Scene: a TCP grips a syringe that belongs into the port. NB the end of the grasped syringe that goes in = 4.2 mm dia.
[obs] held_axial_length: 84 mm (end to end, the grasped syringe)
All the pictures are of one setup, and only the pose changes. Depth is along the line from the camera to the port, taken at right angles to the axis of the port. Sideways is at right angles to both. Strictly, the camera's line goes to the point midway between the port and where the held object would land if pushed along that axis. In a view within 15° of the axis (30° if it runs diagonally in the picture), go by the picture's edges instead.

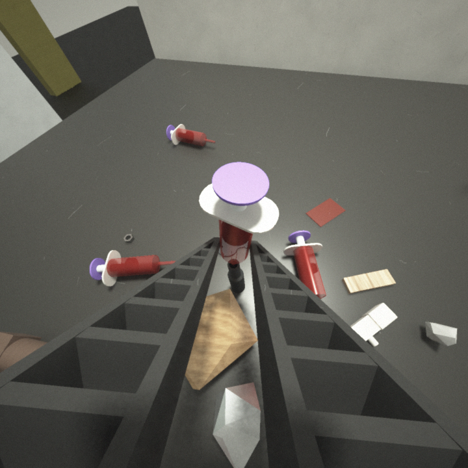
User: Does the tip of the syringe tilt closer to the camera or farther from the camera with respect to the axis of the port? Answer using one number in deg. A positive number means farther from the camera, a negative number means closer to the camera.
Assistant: 2
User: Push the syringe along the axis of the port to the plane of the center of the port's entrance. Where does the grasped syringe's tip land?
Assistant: x=233, y=263

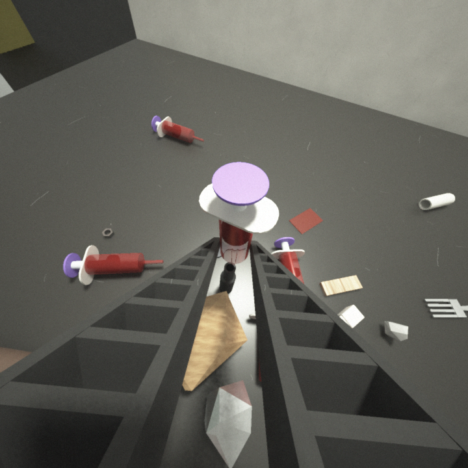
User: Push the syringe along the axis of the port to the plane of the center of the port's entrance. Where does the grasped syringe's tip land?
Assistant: x=232, y=265

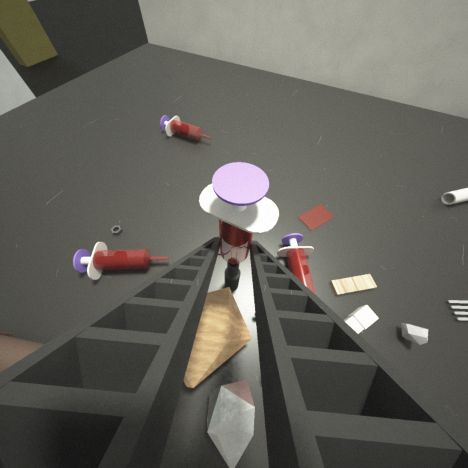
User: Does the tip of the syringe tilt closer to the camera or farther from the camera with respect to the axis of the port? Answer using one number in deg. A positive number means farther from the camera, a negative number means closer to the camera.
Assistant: 0
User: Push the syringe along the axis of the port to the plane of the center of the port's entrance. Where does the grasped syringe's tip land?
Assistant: x=233, y=262

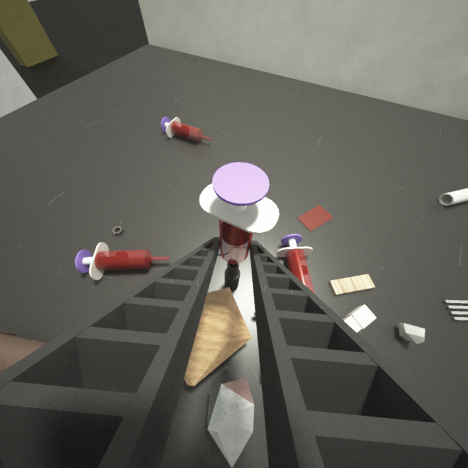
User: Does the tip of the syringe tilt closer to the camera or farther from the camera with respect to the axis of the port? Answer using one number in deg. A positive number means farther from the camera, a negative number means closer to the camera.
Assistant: 0
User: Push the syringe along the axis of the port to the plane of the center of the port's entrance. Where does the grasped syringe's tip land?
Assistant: x=233, y=264

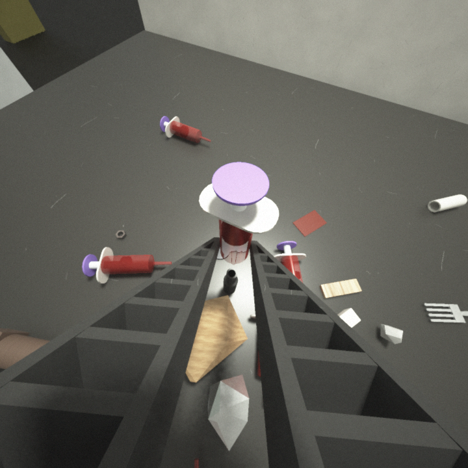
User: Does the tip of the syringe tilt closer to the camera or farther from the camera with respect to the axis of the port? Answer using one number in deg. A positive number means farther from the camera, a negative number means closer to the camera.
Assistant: -3
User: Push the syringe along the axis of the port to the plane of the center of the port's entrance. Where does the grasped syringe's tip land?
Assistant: x=232, y=270

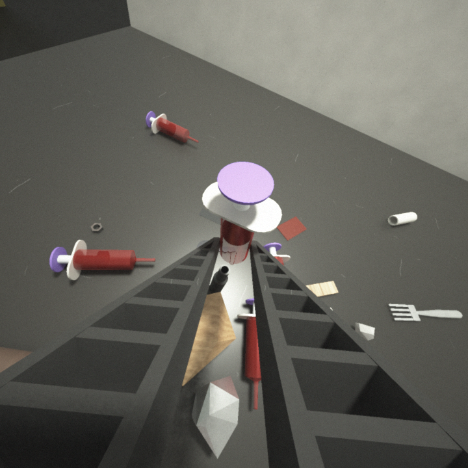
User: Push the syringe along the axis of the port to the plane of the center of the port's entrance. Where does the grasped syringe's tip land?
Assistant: x=227, y=270
